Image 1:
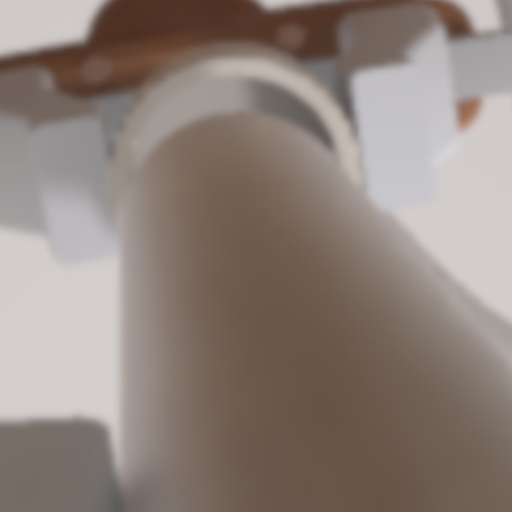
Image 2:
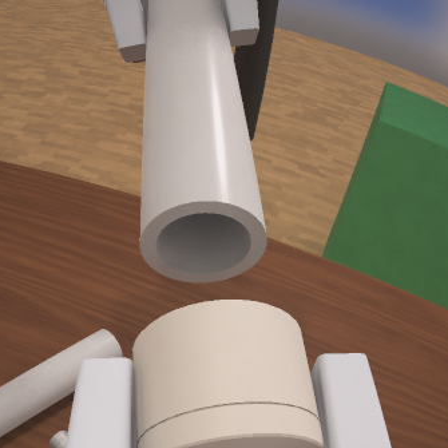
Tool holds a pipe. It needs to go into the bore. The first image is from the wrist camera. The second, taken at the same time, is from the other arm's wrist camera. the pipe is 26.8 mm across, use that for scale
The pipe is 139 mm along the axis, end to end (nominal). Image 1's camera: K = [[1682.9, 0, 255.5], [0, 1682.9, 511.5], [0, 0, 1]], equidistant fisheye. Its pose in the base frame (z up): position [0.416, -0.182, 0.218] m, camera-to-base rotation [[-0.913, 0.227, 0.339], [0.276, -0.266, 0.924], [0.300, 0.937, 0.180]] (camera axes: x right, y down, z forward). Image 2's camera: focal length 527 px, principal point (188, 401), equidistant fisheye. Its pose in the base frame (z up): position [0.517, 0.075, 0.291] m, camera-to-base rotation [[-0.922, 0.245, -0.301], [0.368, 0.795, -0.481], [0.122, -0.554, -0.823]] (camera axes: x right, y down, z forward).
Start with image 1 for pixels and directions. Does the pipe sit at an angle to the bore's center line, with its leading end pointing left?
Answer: Yes
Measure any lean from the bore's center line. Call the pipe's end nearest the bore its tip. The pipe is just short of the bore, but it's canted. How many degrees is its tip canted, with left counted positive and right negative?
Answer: +3°
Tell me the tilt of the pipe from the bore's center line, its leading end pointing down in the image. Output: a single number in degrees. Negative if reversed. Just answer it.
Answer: 0
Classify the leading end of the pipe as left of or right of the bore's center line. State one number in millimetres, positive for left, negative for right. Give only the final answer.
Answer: -0.1
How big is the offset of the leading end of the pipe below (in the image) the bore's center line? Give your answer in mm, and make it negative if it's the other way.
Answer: 1.7
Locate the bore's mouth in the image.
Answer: (235, 181)
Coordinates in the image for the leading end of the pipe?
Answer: (239, 229)
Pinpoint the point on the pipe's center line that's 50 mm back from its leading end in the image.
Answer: (279, 338)
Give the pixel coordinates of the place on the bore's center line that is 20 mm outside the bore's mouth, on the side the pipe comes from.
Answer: (237, 208)
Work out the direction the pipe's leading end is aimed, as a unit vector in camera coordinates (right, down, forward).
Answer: [-0.08, -0.34, 0.94]
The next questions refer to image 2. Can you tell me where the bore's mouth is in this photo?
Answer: (217, 346)
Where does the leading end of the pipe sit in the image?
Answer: (203, 245)
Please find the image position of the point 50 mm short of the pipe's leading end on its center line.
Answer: (193, 109)
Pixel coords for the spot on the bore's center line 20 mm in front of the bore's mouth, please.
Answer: (206, 264)
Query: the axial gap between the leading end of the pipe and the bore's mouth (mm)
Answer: 23.9 mm
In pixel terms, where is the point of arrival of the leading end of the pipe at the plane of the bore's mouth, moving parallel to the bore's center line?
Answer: (217, 342)
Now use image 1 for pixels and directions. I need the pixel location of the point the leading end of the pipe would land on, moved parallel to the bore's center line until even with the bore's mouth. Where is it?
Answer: (236, 195)
